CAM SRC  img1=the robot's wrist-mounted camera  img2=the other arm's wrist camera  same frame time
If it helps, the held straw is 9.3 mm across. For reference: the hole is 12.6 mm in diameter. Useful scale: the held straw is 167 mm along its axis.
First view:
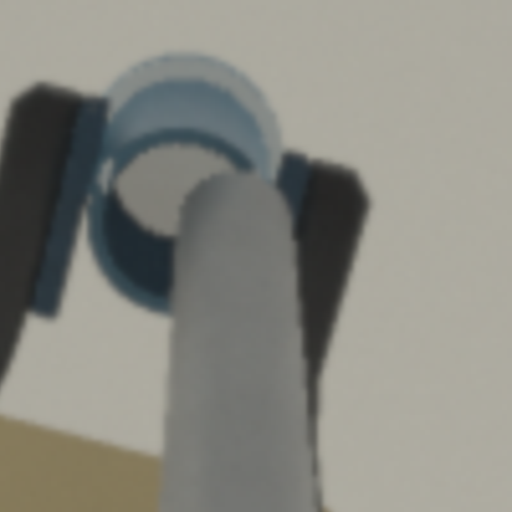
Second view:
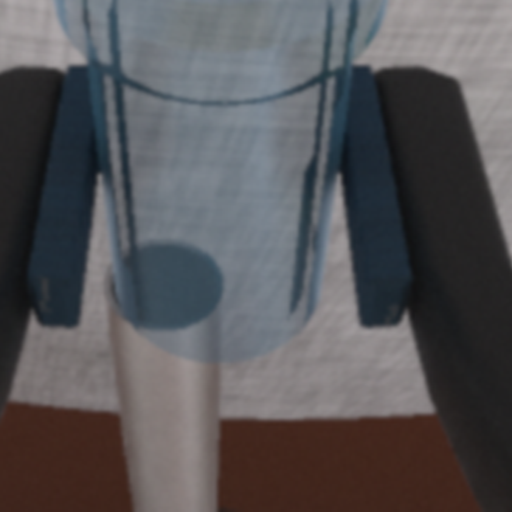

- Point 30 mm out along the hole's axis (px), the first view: (175,292)
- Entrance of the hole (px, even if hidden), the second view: (218,278)
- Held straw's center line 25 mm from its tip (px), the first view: (235,300)
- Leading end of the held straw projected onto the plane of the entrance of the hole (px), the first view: (234,222)
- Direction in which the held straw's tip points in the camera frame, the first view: [-0.03, -0.40, 0.91]
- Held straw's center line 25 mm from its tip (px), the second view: (169,410)

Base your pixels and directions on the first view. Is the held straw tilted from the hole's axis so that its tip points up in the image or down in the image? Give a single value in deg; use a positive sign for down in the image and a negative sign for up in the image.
-2.3

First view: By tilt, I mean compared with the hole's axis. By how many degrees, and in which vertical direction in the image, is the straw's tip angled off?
2.3° up
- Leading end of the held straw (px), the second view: (163,283)

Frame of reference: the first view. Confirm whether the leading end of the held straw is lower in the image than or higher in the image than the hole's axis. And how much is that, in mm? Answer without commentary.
0.1 mm higher
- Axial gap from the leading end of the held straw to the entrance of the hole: 3.1 mm
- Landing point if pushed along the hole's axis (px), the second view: (162,264)
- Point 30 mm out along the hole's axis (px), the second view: (217,420)
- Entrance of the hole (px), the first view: (180,223)
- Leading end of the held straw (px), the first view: (234,228)

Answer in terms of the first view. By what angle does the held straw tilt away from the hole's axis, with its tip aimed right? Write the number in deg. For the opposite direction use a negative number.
0.2

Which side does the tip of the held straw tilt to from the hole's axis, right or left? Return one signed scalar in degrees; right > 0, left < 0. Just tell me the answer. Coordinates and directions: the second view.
0.6

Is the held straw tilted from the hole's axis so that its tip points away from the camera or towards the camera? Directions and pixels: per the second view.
Away

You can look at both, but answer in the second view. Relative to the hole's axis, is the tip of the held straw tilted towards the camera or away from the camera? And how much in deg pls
2.3° away
